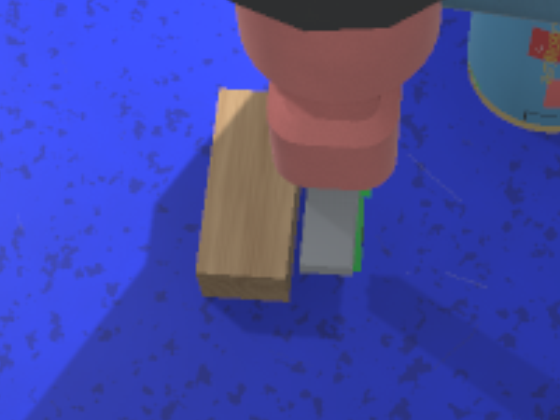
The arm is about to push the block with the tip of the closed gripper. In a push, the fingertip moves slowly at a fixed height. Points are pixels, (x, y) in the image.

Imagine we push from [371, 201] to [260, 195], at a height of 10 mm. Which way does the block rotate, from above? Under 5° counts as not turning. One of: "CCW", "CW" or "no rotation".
no rotation
